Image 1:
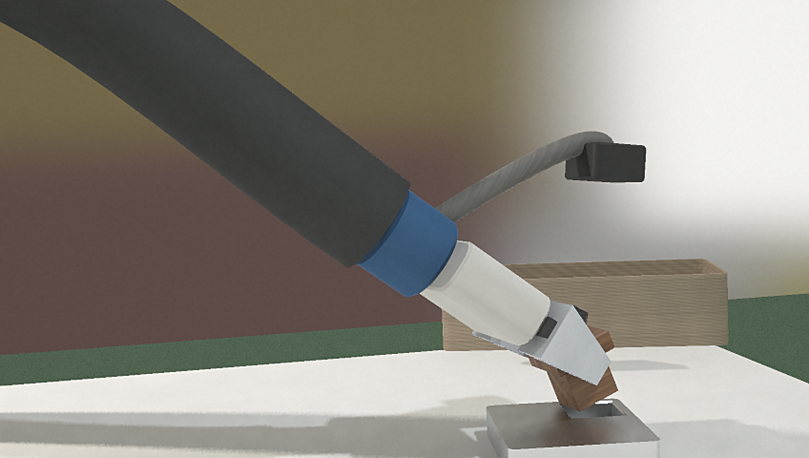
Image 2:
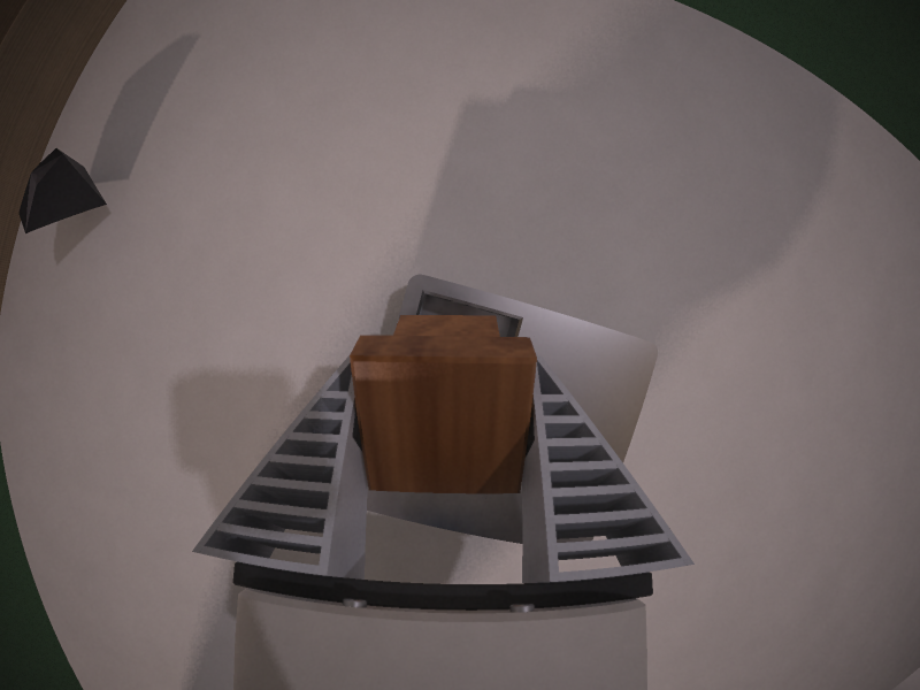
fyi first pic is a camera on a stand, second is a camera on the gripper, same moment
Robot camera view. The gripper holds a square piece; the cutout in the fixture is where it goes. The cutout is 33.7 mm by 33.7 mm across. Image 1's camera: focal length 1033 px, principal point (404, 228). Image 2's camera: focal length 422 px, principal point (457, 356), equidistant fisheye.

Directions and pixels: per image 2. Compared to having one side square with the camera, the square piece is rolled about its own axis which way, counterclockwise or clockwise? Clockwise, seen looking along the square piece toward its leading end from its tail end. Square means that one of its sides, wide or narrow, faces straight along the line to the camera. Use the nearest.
Counterclockwise
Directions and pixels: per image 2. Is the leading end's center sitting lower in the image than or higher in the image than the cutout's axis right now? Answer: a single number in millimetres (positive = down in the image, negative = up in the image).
0.4
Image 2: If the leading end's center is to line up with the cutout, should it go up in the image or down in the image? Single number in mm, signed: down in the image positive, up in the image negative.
-0.4
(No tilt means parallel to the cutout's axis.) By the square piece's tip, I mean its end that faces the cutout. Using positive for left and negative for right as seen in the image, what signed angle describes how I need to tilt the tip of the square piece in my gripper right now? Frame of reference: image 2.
3°
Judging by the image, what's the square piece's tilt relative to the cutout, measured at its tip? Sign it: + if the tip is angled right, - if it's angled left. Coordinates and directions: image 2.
3°
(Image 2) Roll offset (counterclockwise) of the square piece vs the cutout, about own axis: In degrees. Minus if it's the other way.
15
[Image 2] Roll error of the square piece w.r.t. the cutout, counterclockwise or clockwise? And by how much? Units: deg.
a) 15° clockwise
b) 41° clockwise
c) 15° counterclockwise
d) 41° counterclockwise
c
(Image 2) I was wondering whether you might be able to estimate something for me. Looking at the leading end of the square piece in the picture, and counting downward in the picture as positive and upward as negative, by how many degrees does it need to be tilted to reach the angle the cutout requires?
+20°
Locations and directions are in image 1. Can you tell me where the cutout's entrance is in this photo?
(592, 409)
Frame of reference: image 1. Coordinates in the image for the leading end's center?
(588, 396)
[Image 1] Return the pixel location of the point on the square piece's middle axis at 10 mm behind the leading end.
(582, 382)
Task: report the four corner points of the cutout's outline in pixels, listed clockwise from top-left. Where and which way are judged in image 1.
(560, 404), (611, 401), (625, 415), (572, 418)
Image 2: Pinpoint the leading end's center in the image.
(448, 357)
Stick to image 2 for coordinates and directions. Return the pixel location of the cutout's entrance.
(459, 354)
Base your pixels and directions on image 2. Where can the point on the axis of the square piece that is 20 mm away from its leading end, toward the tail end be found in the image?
(446, 390)
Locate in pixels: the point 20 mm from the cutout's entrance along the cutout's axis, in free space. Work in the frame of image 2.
(462, 361)
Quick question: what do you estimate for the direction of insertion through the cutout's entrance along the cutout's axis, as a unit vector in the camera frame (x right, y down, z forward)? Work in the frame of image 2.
[-0.04, -0.11, 0.99]
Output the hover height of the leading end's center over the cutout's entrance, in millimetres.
7.4
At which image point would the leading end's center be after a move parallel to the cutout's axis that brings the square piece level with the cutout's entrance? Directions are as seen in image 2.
(447, 355)
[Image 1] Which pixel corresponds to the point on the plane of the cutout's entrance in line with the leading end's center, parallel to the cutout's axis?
(588, 407)
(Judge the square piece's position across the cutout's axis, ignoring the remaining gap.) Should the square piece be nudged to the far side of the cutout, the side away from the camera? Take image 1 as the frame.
No
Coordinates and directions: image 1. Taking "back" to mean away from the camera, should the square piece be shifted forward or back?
forward
